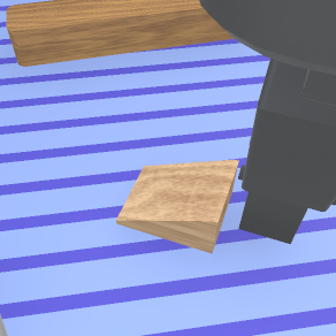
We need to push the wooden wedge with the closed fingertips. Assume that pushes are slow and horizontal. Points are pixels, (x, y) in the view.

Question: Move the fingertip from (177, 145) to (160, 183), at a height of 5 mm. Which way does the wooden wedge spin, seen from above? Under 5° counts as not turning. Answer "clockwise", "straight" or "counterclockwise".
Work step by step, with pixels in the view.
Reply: In the view, it goes mostly down.
The center of mass is at (188, 201). Projected to the push's height, it's at (188, 206).
The push's line passes left of the center of mass.
Pushing down, left of the center of mass, turns it counterclockwise.
Answer: counterclockwise
